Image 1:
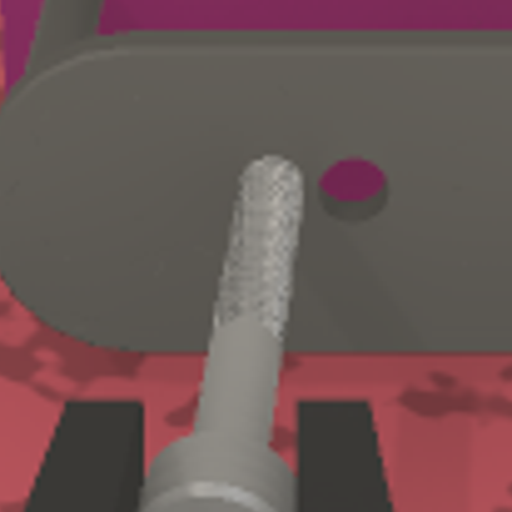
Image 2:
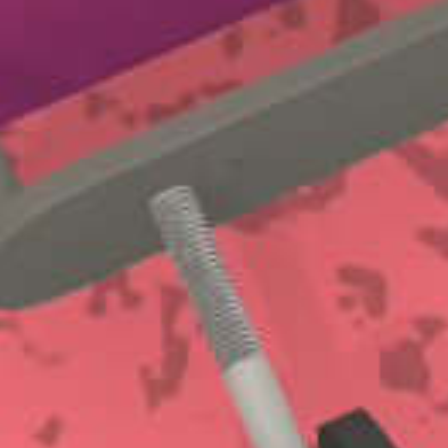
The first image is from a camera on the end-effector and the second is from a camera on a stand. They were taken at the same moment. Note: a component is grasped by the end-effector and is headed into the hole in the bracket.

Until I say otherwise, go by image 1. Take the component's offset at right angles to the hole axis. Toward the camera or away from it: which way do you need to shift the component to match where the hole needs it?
Away
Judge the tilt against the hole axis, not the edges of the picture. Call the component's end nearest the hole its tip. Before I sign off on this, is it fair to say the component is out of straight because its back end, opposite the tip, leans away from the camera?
Yes
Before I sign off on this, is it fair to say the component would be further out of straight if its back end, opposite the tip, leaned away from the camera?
Yes
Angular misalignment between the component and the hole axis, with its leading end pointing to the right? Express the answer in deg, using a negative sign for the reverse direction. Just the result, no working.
+5
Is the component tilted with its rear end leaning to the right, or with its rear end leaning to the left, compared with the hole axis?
Left
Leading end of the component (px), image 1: [272, 183]
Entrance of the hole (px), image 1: [353, 190]
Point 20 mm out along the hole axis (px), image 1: [366, 344]
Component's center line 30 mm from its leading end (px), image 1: [228, 453]
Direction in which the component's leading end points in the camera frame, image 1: [0.09, -0.35, 0.93]
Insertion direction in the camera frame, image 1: [0.00, -0.30, 0.95]
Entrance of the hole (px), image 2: [220, 173]
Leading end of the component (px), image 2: [169, 196]
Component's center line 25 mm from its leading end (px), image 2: [263, 411]
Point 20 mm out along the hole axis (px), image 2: [313, 331]
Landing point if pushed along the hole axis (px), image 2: [168, 193]
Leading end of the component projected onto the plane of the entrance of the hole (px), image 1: [272, 181]
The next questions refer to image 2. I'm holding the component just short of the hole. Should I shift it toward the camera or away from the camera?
I should shift it away from the camera.
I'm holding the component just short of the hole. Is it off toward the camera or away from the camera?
It's off toward the camera.
